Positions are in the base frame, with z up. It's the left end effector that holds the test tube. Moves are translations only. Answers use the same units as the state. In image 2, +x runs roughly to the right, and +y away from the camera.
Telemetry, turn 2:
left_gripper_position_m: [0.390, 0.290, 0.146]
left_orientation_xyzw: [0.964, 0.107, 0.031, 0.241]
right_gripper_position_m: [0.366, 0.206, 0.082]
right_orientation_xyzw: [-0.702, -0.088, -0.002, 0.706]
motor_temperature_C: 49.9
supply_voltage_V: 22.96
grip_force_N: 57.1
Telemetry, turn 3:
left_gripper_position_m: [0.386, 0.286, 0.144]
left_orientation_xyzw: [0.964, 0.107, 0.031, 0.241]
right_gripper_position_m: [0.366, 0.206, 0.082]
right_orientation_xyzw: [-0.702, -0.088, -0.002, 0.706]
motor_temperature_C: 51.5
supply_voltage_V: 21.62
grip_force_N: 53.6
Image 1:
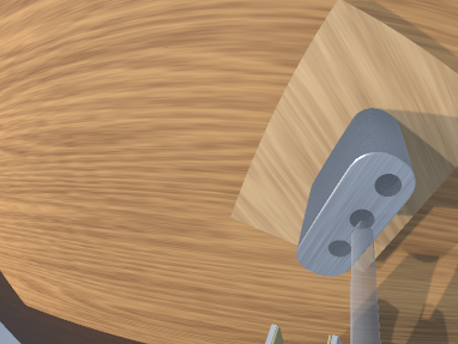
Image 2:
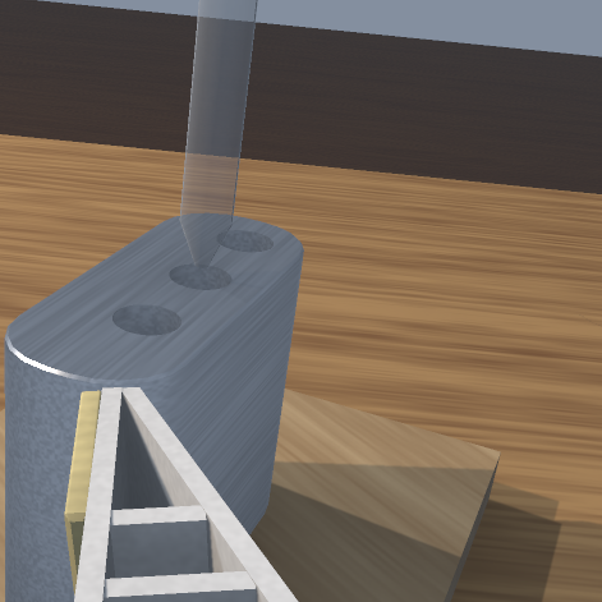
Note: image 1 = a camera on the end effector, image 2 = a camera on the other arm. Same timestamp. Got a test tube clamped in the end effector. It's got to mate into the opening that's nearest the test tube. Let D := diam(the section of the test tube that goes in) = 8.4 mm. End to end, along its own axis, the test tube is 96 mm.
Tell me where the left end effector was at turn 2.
[0.390, 0.290, 0.146]
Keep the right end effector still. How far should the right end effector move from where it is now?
[0.000, 0.000, 0.000]
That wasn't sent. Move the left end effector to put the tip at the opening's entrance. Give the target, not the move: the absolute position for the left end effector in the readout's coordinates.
[0.386, 0.286, 0.142]
